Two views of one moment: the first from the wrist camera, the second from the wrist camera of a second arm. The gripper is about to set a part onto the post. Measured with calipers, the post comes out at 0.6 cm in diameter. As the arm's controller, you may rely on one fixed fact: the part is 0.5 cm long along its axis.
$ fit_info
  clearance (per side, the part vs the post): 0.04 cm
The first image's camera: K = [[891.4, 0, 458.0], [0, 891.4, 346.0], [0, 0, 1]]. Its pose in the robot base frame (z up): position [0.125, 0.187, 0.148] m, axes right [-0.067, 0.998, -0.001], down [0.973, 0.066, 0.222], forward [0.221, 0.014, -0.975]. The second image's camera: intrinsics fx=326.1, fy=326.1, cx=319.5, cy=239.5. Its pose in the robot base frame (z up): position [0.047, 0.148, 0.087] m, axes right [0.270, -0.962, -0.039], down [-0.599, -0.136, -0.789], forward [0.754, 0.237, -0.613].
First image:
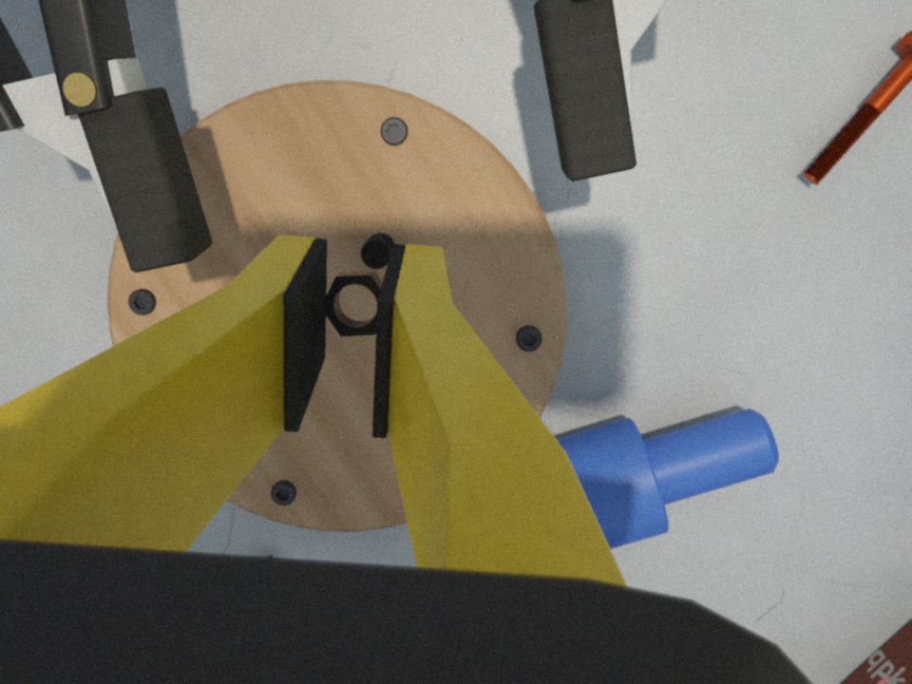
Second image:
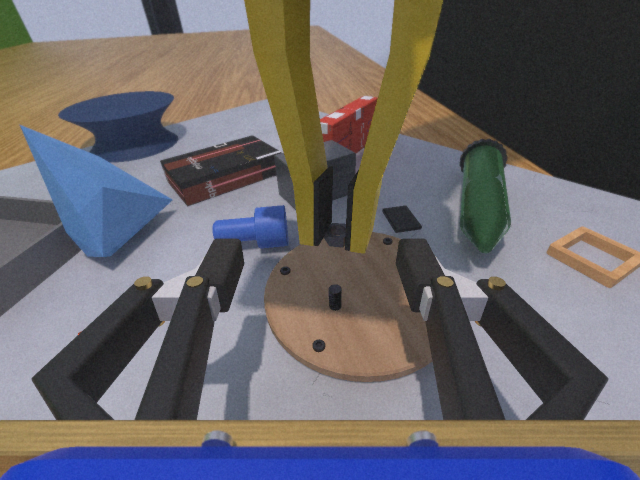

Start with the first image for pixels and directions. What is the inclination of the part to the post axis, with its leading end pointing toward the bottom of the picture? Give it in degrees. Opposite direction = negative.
0

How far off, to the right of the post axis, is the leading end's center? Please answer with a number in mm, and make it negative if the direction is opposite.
-0.5

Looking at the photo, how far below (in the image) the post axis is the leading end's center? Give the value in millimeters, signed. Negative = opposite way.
4.7

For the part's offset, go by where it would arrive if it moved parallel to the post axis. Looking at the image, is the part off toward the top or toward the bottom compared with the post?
It's off toward the bottom of the image.

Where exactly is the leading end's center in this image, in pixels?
[360, 300]

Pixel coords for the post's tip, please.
[375, 254]

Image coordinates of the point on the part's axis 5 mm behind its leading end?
[355, 305]

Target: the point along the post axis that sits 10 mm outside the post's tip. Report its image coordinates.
[370, 260]

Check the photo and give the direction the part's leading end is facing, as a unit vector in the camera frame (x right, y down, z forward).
[0.03, -0.22, 0.98]

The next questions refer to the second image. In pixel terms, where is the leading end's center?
[337, 240]

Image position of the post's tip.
[335, 288]

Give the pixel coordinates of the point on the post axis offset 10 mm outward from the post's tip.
[334, 272]

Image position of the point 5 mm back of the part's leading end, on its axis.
[337, 230]

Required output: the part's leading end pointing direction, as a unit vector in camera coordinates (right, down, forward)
[0.01, 0.78, 0.62]

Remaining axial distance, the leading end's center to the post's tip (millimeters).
23.9 mm

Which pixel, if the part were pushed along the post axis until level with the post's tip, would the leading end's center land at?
[337, 281]

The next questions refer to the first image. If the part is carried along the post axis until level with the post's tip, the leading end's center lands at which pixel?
[373, 278]
